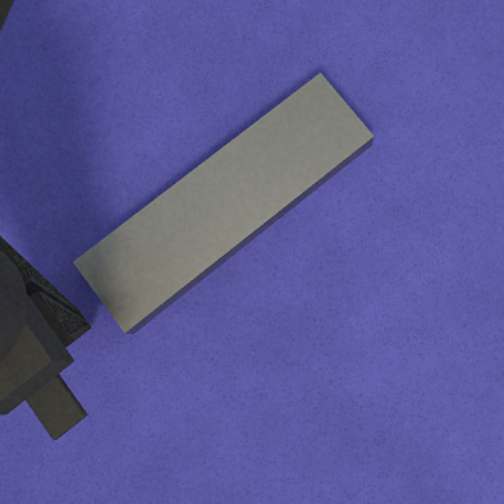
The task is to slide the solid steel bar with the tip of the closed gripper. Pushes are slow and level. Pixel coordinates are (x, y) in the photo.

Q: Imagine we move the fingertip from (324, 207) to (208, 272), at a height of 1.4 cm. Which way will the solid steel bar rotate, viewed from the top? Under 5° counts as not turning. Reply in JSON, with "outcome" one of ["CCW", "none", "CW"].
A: {"outcome": "none"}
